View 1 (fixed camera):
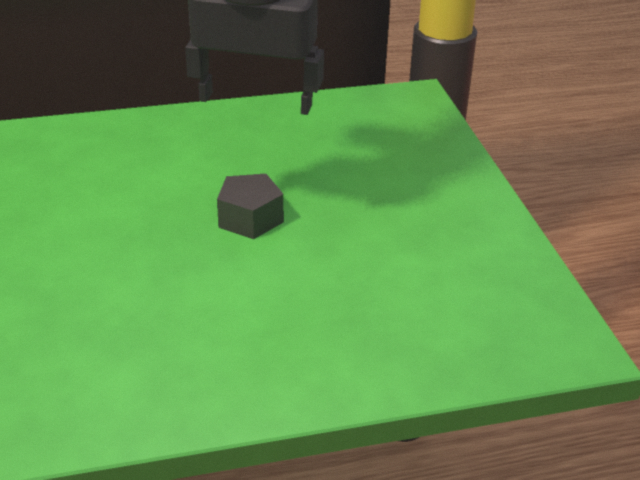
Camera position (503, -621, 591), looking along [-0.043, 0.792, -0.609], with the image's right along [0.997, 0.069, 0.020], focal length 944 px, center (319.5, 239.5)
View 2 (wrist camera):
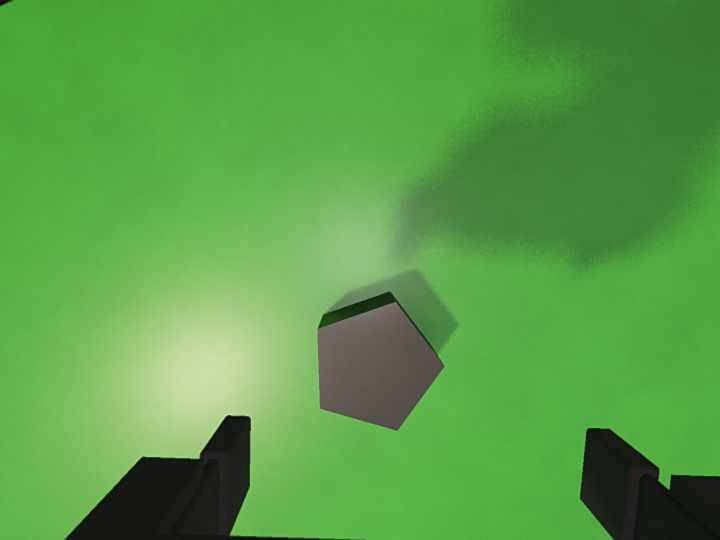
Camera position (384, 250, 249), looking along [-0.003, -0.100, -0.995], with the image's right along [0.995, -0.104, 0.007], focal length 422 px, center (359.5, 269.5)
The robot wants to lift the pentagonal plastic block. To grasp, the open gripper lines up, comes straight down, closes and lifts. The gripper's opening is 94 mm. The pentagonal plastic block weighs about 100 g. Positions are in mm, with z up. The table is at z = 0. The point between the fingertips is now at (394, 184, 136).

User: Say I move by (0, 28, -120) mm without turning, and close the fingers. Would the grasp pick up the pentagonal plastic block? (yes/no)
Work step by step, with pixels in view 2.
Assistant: Open fingertips: (298, 291) and (466, 297)
Their height above the table: 16 mm
Way in: clear.
The fingers overlap it by 21 mm from their tips.
They meet a corner or a slope.
That's too steep for friction to hold.
Answer: no
